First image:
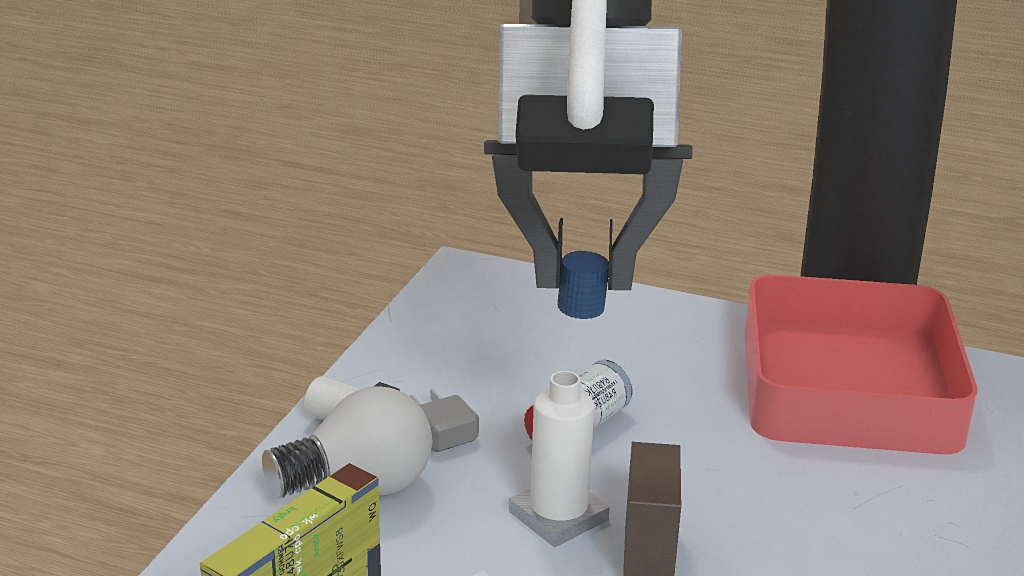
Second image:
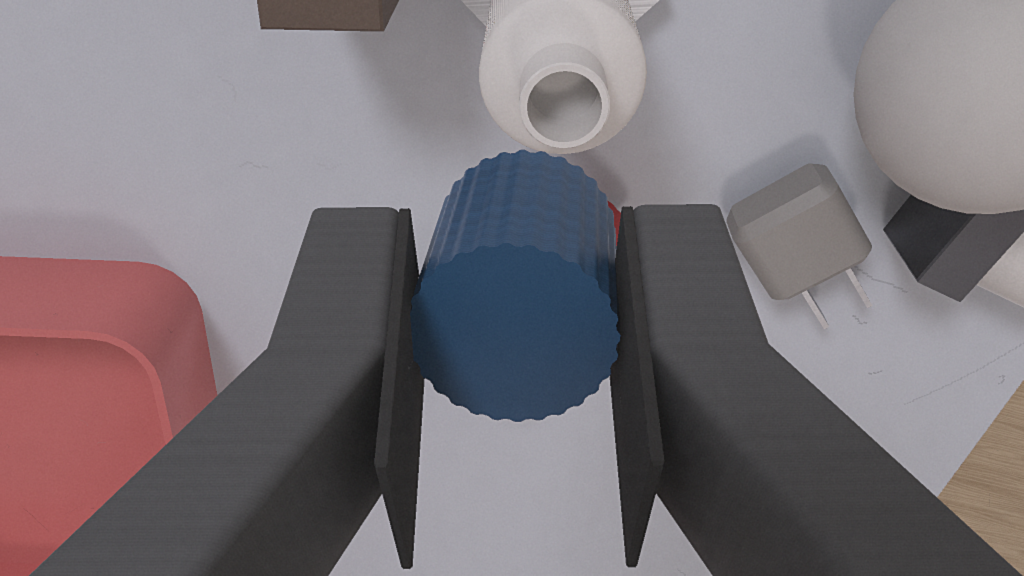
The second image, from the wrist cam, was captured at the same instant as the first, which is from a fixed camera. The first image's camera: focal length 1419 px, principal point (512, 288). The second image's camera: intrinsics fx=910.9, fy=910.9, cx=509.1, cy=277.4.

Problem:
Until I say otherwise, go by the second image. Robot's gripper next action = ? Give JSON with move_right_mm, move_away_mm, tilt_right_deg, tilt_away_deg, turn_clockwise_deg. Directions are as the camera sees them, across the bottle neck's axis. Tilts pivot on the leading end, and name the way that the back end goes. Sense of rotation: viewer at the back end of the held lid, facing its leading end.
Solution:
{"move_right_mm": 5.6, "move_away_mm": -1.0, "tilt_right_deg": 3, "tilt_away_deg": 2, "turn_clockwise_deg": 0}
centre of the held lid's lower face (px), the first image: (580, 306)
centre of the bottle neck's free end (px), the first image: (565, 378)
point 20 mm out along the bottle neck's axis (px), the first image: (567, 343)
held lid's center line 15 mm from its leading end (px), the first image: (583, 279)
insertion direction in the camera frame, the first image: [-0.02, 0.88, 0.48]
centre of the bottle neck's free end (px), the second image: (564, 107)
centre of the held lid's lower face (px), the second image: (526, 232)
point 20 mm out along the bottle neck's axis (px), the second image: (567, 158)
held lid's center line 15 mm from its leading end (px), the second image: (518, 293)
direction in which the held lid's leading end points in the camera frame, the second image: [0.08, -0.50, 0.86]
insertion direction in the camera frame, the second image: [0.03, -0.53, 0.85]
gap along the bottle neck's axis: 39.6 mm
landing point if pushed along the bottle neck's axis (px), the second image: (529, 114)
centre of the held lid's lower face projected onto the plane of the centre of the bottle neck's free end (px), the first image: (577, 378)
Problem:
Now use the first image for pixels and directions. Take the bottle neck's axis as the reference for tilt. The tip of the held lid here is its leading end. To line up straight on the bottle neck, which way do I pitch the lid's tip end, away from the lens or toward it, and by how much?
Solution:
Toward the lens, 1.6°
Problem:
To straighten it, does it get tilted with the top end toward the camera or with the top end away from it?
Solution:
Top away
